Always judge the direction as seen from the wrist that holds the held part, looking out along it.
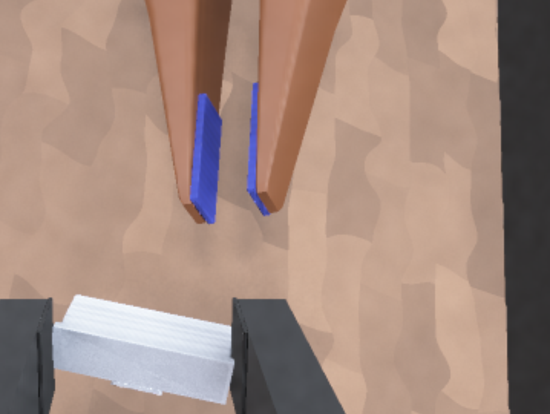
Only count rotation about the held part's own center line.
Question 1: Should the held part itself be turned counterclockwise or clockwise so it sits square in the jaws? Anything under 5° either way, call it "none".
Counterclockwise
